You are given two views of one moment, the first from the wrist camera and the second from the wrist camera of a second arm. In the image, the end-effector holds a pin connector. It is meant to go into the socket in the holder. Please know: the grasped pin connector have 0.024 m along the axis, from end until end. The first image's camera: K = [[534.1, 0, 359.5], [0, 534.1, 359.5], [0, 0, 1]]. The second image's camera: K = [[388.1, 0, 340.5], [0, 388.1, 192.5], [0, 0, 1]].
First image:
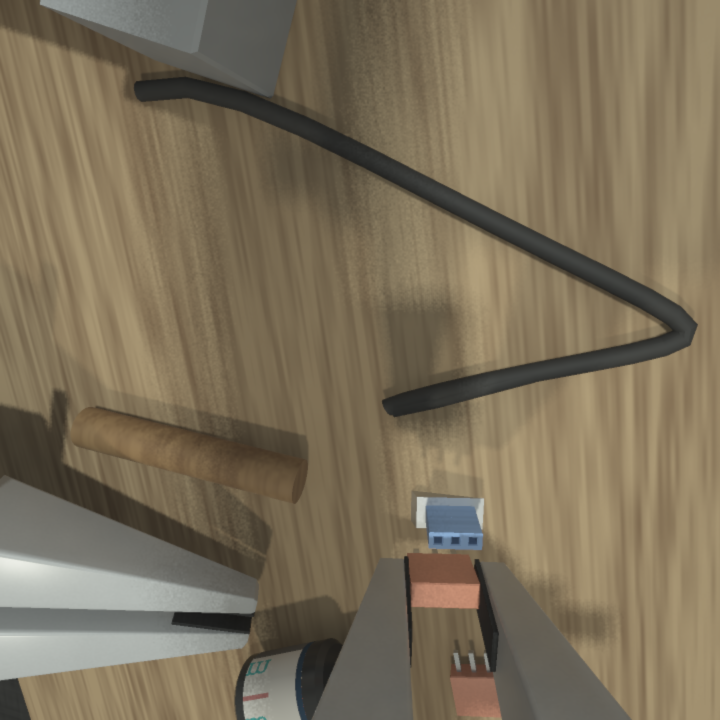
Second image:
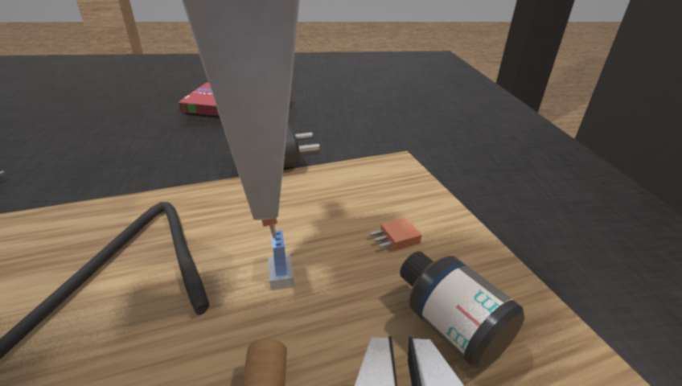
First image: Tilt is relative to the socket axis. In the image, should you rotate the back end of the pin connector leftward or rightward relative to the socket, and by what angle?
Leftward, 3°
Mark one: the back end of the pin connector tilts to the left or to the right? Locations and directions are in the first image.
right
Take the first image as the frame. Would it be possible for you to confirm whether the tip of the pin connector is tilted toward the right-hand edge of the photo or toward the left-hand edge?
It is tilted toward the left-hand edge.
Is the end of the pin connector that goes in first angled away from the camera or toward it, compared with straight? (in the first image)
away
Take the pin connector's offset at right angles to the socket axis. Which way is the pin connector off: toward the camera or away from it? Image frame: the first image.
Toward the camera, 2.6 mm.
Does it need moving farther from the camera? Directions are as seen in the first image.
Yes.
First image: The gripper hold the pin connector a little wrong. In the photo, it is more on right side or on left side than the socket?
Left side
